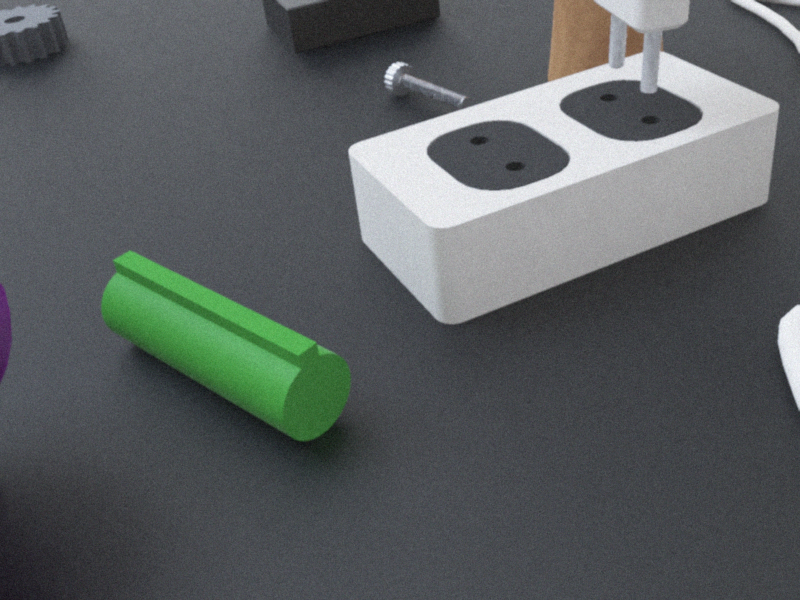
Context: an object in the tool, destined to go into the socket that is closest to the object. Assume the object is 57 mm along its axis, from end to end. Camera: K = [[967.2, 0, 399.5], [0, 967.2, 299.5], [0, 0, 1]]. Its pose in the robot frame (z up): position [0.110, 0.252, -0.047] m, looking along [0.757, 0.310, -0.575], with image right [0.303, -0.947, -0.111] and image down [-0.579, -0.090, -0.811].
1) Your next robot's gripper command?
Swing the object's top 2 degrees left, pivoting on its tip. Twist it 10 degrees counterclockwise, as seen from its top. Shift the object 0.5 mm left and 0.7 mm away from the camera. Then guide it straight in.

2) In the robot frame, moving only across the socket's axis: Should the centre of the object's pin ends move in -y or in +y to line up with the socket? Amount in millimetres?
+y, 0.6 mm

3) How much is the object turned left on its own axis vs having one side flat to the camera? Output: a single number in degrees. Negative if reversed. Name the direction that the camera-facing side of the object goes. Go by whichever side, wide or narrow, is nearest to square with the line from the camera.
-28

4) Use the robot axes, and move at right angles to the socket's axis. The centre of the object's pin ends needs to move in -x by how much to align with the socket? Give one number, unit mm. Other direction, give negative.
-0.6

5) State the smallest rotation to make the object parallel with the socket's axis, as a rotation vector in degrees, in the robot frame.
[-2, 0, 0]

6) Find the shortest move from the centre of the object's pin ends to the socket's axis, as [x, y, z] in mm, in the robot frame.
[0.6, 0.6, 0.0]
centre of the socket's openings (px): (629, 108)
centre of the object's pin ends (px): (632, 78)
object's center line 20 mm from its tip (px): (636, 7)
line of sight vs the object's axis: 67 degrees
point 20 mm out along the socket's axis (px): (631, 40)
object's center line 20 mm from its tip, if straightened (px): (634, 7)
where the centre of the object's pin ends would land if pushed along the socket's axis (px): (631, 109)
